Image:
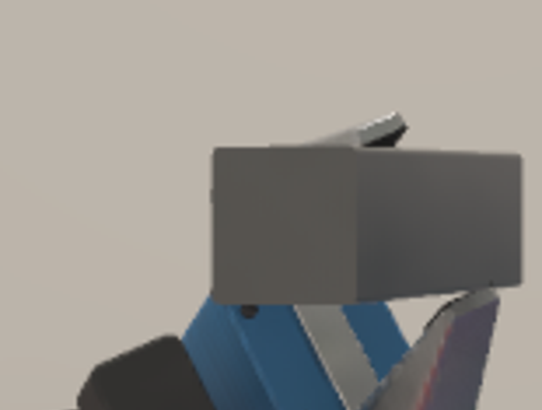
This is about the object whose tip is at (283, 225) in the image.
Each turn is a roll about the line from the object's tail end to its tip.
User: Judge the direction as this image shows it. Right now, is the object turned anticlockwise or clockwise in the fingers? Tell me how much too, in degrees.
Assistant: clockwise, 31°
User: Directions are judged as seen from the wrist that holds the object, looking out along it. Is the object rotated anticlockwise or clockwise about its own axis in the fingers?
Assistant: anticlockwise
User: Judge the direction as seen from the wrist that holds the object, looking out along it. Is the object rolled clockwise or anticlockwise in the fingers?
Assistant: anticlockwise
